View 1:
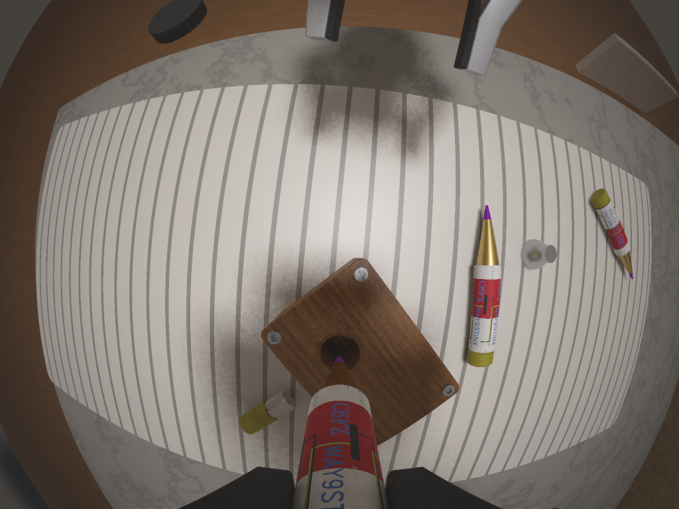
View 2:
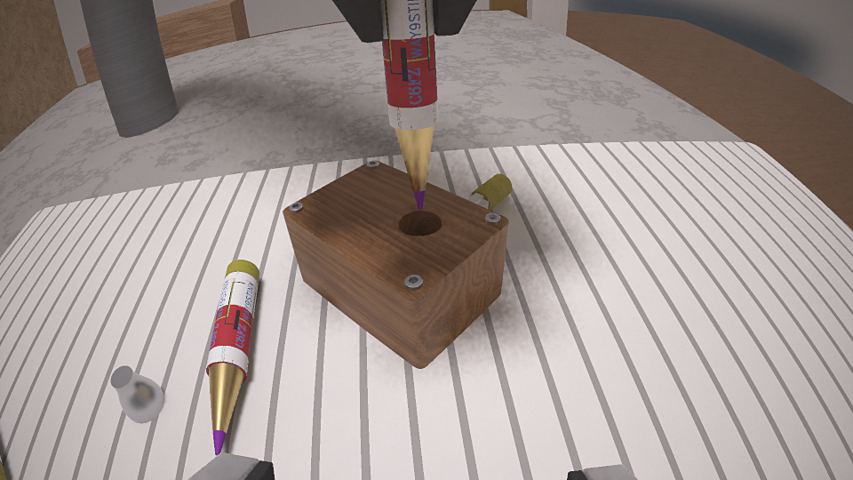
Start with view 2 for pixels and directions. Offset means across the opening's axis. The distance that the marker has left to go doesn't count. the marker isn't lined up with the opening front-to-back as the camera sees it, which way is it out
forward, toward the camera
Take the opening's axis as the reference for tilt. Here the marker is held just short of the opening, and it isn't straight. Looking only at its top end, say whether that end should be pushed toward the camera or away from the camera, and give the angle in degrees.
Toward the camera, 3.4°
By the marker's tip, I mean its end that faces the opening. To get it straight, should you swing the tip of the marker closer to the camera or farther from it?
farther
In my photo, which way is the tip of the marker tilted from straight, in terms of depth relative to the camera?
Toward the camera
